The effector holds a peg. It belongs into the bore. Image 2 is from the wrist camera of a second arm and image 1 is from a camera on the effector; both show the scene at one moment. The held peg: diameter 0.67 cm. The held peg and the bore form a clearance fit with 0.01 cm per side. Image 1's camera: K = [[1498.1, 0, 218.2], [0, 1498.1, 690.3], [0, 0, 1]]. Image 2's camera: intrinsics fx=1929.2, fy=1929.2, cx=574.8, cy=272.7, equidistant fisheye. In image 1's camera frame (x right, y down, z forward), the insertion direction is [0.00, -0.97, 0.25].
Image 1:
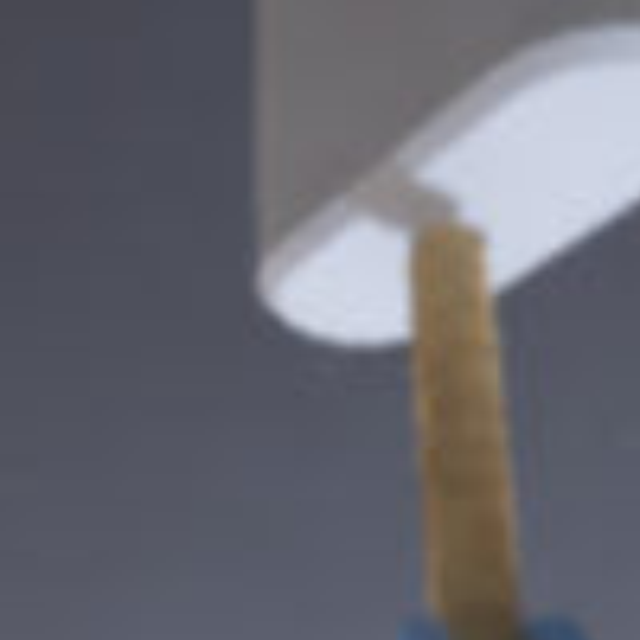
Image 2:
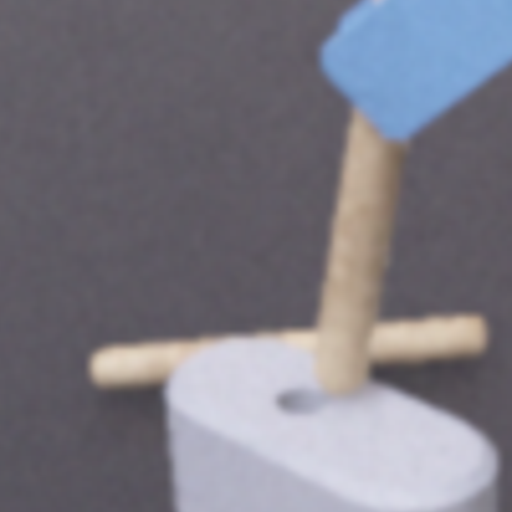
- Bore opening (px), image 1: (446, 246)
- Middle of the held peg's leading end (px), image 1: (444, 232)
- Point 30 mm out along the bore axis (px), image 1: (460, 573)
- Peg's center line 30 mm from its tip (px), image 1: (470, 542)
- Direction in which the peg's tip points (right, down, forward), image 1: [0.00, -0.91, 0.42]
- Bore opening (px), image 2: (302, 399)
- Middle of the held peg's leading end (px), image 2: (336, 391)
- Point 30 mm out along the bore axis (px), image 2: (293, 179)
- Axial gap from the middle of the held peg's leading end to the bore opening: 1.2 mm
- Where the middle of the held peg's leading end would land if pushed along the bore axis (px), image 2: (336, 399)
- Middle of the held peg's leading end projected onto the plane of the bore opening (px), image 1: (443, 219)
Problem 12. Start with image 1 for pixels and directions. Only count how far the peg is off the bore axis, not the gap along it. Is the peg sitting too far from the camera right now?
No
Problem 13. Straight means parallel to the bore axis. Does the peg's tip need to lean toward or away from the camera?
It needs to lean toward the camera.
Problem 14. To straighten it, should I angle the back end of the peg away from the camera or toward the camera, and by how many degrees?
Away from the camera, 10 degrees
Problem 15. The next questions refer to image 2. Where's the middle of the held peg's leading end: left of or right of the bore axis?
Right
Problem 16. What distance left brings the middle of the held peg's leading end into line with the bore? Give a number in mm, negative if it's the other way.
+4.2
